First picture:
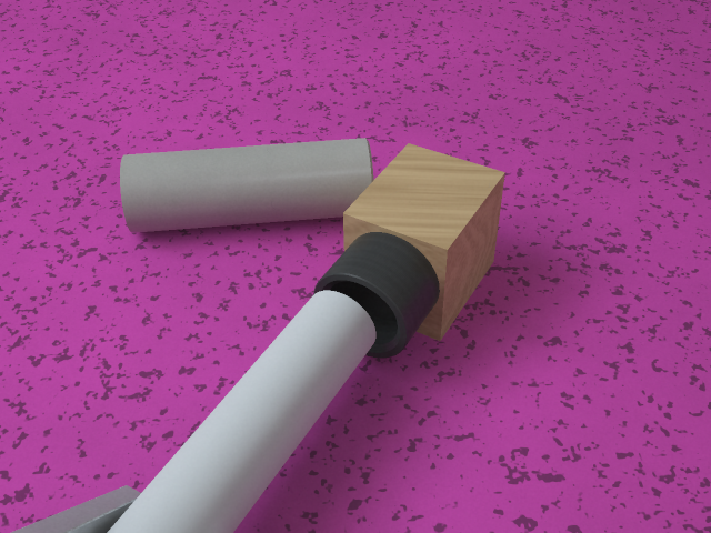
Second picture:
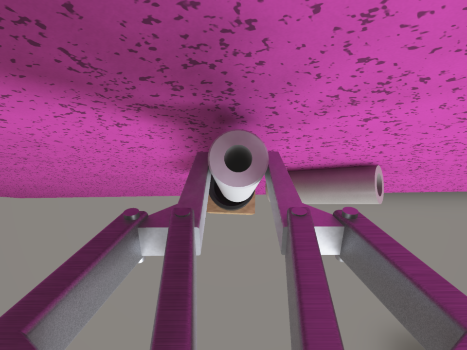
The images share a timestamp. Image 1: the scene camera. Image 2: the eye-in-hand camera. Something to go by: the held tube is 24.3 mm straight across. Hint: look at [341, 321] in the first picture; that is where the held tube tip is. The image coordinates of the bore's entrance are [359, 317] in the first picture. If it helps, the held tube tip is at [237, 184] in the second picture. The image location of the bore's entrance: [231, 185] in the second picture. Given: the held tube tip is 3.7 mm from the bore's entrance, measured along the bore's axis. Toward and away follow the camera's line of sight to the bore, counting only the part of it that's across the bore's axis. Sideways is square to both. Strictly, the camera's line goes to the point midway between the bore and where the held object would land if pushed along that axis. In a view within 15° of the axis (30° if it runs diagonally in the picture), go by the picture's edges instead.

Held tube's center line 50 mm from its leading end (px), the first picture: [250, 435]
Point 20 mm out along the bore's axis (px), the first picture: [325, 359]
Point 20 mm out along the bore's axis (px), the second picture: [231, 182]
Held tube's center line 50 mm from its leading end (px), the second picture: [237, 175]
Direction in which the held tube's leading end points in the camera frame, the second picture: [0.01, 0.13, 0.99]
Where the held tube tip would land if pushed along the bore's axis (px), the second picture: [237, 185]
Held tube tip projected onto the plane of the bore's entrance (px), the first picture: [347, 314]
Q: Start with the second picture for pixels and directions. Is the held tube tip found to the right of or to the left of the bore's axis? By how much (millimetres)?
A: Right, 4.0 mm
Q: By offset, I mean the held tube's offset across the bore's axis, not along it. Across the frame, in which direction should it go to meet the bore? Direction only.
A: left
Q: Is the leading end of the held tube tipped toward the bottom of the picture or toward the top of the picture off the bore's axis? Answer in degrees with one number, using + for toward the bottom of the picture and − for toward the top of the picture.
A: -1
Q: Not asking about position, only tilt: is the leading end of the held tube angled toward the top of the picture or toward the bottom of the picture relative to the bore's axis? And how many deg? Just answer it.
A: Up, 1°
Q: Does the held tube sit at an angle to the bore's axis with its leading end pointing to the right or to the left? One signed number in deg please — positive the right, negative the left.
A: 0
